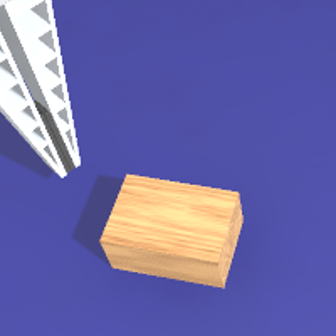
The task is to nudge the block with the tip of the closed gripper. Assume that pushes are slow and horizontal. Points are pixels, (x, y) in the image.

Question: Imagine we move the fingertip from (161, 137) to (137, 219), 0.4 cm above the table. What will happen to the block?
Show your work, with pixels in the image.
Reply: In the image, it goes mostly down.
The center of mass is at (175, 230). Projected to the push's height, it's at (177, 239).
The push's line passes left of the center of mass.
Pushing down, left of the center of mass, turns it counterclockwise.
Answer: It slides, and turns counterclockwise by about 30° (seen from above).
